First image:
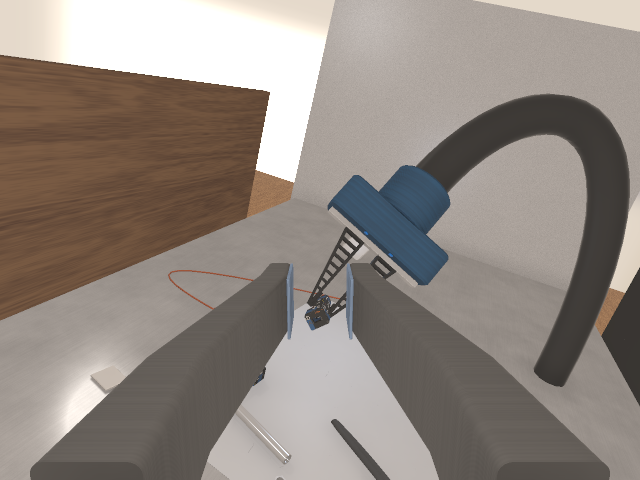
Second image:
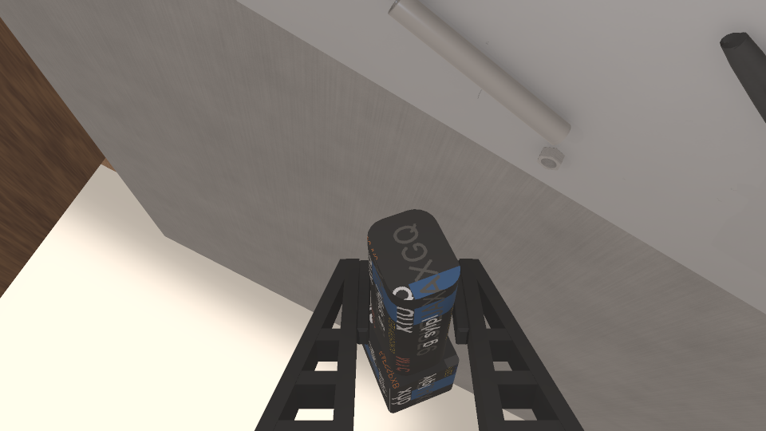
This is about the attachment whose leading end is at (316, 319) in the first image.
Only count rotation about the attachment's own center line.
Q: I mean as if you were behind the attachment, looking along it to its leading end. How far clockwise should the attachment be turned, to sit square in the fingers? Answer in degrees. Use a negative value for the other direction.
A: +22
